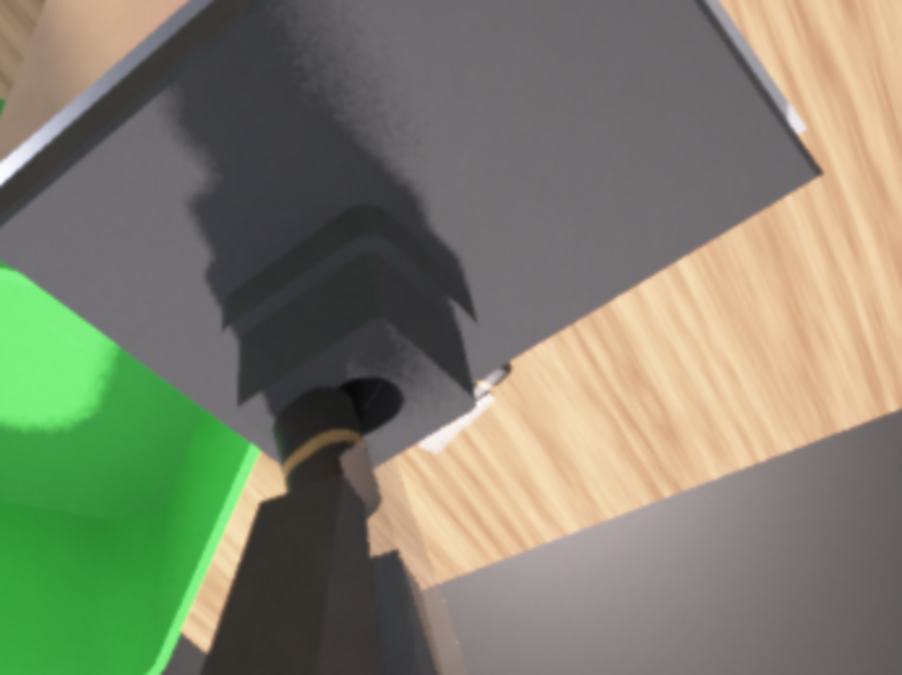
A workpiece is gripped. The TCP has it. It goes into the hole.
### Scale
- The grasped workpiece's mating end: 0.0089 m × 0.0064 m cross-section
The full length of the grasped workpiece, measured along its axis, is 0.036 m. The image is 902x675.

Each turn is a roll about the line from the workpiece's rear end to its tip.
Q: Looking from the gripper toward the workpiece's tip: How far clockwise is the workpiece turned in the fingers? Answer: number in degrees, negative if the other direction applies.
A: -16

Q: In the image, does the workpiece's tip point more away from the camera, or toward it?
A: away

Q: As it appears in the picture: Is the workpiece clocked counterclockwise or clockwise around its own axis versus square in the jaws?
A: counterclockwise
